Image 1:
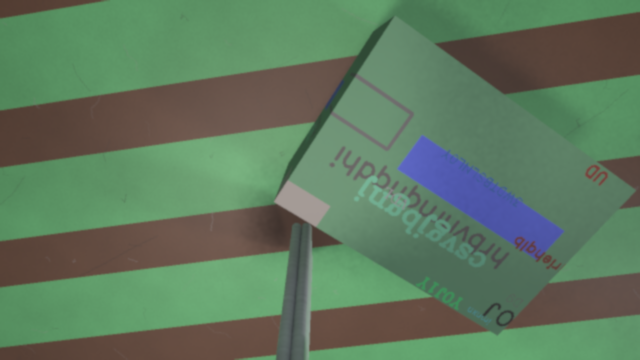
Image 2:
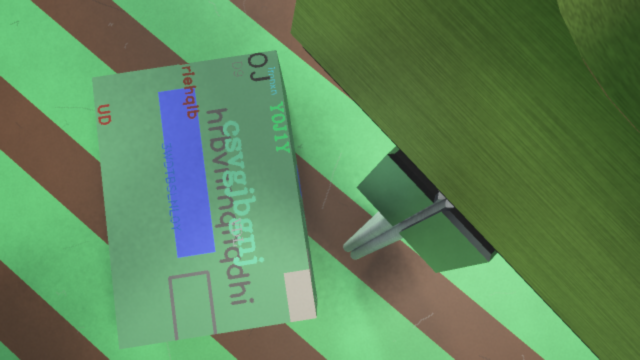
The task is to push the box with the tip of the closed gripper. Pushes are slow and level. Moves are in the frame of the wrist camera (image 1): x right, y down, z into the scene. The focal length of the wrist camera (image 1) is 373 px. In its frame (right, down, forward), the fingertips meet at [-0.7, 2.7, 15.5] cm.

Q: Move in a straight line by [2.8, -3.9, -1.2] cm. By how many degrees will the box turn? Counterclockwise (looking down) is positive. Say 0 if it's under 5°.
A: -31

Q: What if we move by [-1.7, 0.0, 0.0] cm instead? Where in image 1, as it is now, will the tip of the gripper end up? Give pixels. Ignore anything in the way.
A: [261, 244]

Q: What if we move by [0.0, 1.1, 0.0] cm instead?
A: [302, 269]

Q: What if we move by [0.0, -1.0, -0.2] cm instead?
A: [302, 221]

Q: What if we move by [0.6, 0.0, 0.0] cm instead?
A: [317, 244]
